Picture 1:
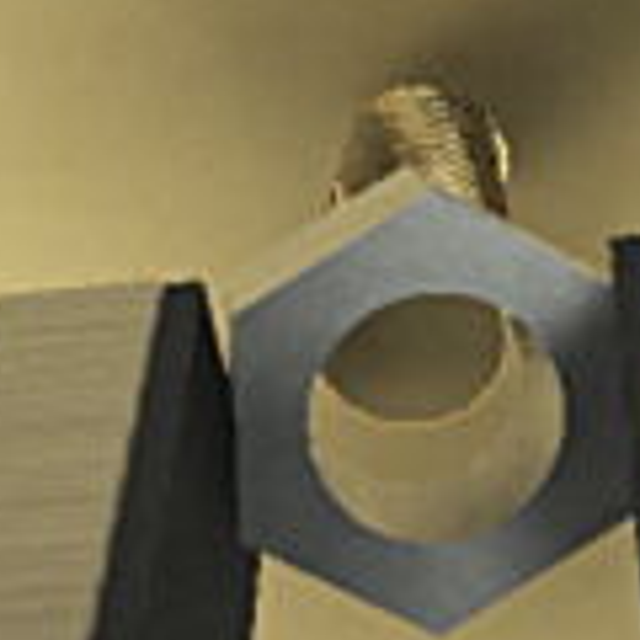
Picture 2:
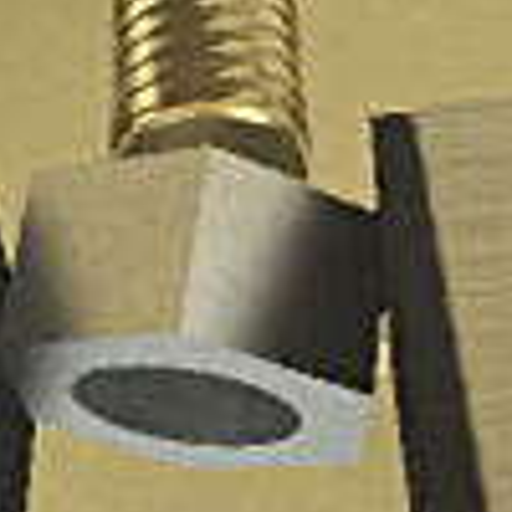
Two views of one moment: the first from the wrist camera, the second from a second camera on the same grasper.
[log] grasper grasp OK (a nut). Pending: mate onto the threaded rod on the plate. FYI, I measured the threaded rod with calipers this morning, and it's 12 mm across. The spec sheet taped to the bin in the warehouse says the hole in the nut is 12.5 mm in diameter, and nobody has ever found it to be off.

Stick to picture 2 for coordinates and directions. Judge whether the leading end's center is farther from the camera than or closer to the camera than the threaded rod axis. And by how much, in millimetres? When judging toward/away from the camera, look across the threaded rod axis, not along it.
0 mm
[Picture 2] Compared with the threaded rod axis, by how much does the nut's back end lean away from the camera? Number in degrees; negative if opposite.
13
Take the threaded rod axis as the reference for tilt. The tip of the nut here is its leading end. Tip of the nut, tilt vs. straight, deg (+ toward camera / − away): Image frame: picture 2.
13°
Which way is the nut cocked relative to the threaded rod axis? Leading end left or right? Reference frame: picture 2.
Right
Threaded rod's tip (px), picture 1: [408, 338]
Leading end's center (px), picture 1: [408, 371]
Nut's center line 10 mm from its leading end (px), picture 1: [436, 418]
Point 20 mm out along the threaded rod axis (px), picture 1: [391, 530]
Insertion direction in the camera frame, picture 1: [0.03, -0.40, 0.92]
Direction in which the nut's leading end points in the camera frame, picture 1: [-0.15, -0.17, 0.97]
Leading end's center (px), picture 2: [212, 234]
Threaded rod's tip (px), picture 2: [212, 178]
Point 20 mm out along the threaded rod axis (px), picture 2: [226, 488]
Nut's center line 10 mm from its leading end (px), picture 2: [185, 404]
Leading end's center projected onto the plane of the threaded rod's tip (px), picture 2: [209, 178]
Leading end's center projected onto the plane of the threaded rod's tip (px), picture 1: [410, 338]
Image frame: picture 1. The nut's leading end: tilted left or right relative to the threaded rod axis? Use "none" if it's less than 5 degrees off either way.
Left
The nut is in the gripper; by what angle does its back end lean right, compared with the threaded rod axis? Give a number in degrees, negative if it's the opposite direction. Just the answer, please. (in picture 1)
9
